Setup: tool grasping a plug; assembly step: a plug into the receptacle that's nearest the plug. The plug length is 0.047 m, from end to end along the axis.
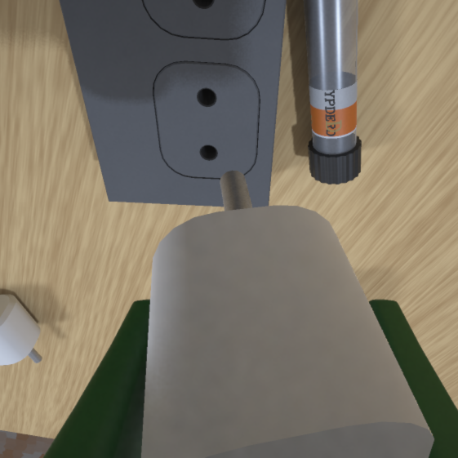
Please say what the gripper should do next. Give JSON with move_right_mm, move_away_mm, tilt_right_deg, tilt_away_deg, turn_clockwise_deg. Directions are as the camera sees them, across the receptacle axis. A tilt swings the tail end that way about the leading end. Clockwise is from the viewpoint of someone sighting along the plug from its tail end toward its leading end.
{"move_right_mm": -10.0, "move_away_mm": 11.8, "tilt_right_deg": -10, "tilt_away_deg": 3, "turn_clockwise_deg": 3}
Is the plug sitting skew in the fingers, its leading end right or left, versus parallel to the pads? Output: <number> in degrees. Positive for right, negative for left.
-10
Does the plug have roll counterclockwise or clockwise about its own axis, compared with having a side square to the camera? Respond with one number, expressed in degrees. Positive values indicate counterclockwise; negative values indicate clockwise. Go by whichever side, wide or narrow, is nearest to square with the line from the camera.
-5
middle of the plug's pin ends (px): [235, 221]
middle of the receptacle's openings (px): [207, 126]
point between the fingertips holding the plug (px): [265, 310]
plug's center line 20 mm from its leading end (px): [251, 307]
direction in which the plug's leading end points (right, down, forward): [-0.18, -0.62, 0.76]
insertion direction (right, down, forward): [0.00, -0.64, 0.77]
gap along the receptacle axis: 56.3 mm
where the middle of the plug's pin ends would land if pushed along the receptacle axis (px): [246, 98]
